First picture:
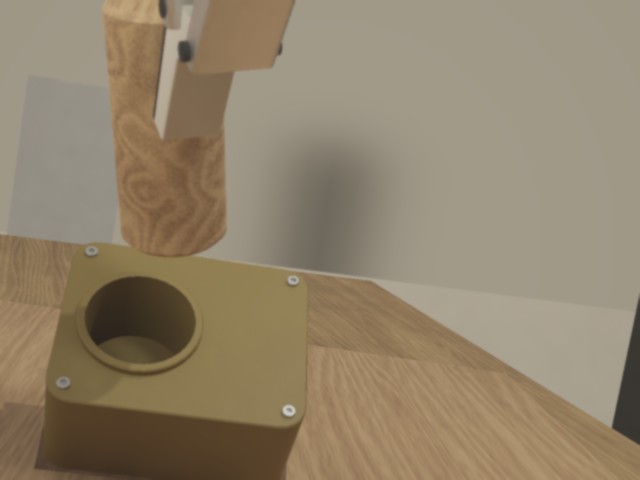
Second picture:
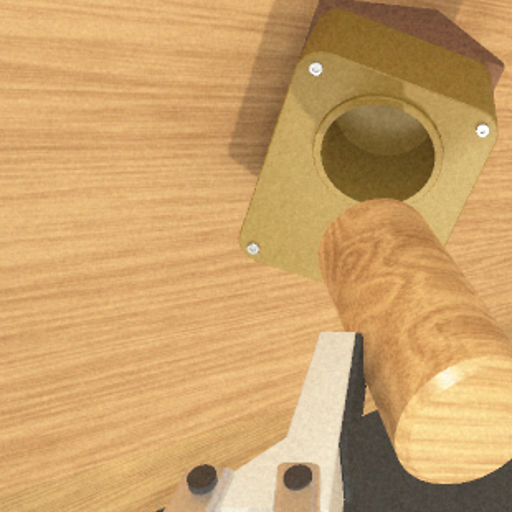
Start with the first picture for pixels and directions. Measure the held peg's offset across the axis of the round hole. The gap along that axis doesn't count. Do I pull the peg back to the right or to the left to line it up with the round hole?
left
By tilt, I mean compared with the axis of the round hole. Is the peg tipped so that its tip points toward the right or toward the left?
Its tip points toward the right.
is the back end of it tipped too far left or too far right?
left
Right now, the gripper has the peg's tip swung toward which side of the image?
Right
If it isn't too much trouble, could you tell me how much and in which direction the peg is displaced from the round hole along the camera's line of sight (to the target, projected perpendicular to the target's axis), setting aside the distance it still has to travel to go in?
4 mm away from the camera
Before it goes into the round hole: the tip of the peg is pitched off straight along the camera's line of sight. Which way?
Toward the lens
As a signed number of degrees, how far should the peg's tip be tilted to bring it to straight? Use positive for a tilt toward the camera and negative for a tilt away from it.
-19°
